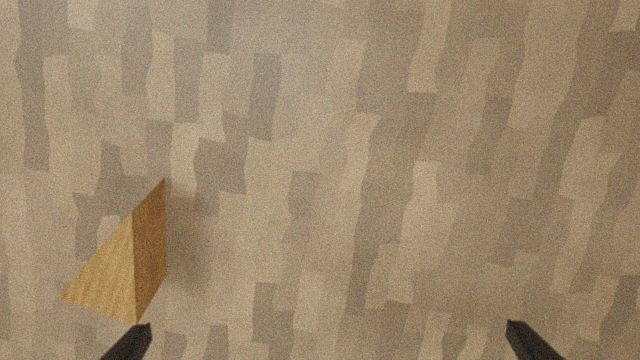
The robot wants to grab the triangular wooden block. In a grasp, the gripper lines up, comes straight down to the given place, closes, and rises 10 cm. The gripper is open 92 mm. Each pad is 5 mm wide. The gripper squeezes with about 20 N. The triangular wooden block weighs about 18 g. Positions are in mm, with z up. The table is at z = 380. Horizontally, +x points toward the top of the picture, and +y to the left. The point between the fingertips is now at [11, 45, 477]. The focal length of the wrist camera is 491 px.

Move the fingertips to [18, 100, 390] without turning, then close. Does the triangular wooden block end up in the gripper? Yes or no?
No
